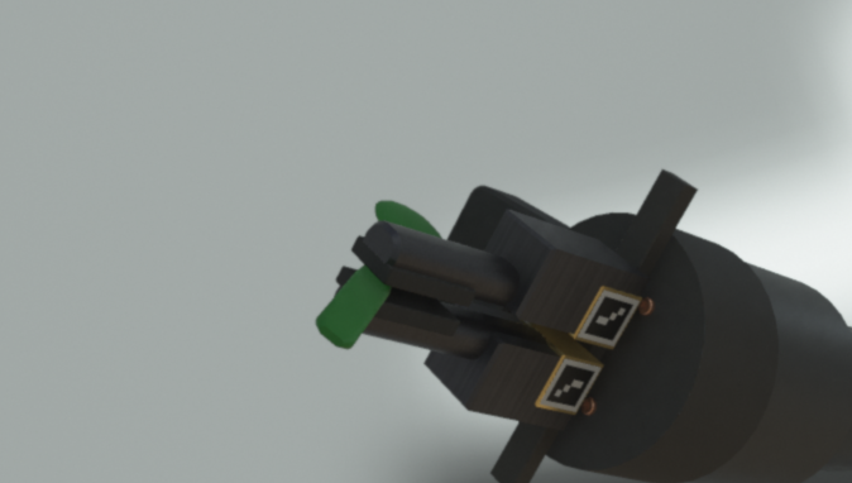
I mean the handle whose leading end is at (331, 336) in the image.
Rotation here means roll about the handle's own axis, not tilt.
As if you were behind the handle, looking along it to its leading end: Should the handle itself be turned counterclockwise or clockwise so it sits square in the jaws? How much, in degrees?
clockwise, 11°
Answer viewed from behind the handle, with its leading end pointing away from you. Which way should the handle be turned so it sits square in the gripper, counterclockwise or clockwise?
clockwise
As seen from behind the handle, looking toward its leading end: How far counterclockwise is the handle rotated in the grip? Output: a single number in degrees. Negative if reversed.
11
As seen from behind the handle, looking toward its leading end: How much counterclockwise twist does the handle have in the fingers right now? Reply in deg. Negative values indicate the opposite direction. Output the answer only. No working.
11
